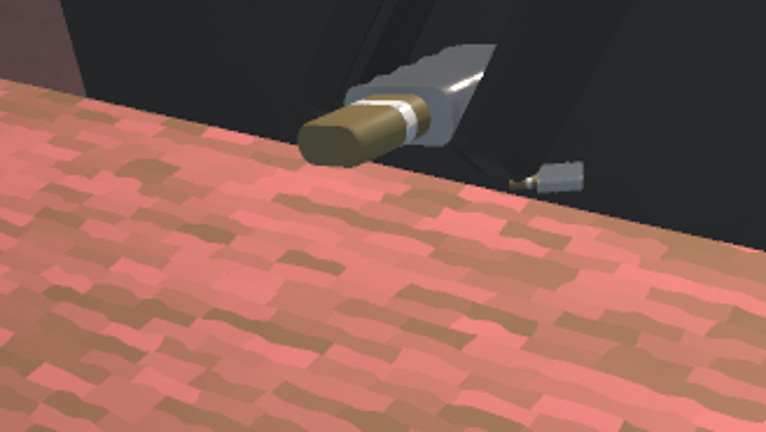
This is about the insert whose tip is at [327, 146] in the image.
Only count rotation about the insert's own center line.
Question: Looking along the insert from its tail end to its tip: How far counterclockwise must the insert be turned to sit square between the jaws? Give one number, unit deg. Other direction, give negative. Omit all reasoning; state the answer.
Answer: 10.9

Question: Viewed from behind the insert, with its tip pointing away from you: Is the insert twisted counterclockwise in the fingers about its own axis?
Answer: no

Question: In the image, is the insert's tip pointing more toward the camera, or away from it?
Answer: toward

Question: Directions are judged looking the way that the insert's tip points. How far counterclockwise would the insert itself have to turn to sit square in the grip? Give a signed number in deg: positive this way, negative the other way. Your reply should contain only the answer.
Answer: 10.9
